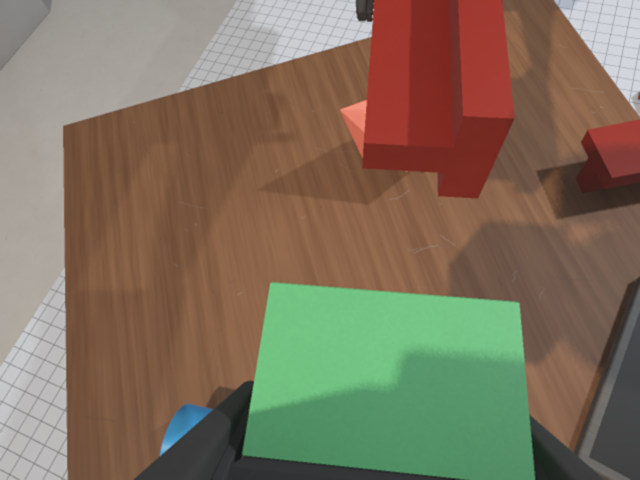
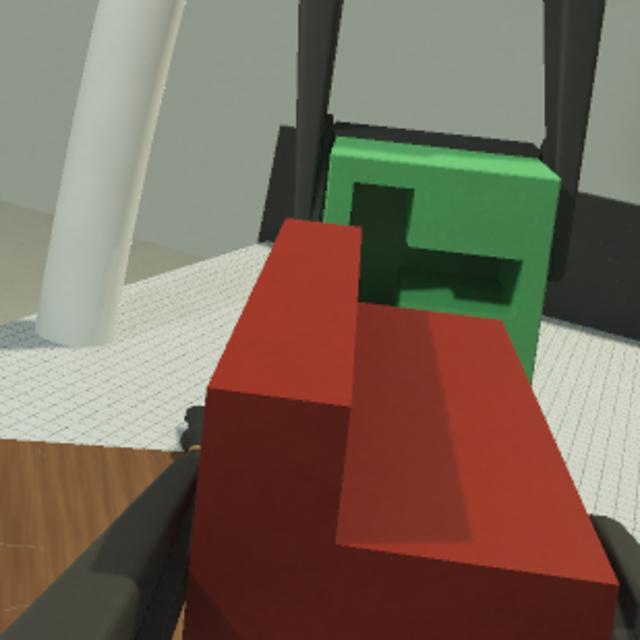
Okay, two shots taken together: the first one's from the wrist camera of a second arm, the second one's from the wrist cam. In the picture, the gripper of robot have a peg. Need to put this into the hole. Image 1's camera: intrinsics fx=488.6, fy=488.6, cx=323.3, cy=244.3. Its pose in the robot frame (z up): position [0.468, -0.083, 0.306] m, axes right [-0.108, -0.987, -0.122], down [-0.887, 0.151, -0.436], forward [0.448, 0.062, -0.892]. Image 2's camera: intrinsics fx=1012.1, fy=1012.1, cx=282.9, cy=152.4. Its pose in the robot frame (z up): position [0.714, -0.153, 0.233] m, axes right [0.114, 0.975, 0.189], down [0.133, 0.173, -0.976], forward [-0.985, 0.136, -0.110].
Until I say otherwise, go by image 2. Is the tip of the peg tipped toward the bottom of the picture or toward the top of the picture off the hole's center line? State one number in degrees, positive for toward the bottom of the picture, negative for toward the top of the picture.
1

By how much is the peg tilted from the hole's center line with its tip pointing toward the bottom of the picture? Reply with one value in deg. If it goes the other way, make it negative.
1

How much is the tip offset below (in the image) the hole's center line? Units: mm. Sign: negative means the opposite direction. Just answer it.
-2

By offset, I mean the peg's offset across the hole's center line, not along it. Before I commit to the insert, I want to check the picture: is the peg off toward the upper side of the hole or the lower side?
It's off toward the upper side in the picture.

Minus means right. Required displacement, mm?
-10 mm

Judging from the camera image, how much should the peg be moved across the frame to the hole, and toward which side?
10 mm toward the right
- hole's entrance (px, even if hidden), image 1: (383, 329)
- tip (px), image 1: (427, 159)
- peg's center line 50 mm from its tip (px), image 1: (427, 39)
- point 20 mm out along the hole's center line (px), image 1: (386, 256)
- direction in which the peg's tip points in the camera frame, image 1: [-0.09, 0.89, -0.45]
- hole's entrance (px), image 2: (431, 277)
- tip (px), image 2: (384, 340)
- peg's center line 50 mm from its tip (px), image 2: (389, 465)
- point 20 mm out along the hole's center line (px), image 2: (436, 303)
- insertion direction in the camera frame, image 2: [0.09, -0.13, 0.99]
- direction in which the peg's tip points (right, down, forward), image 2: [0.09, -0.12, 0.99]
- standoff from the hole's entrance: 52 mm
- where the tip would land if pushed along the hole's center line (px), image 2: (383, 266)
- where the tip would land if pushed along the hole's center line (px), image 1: (427, 331)
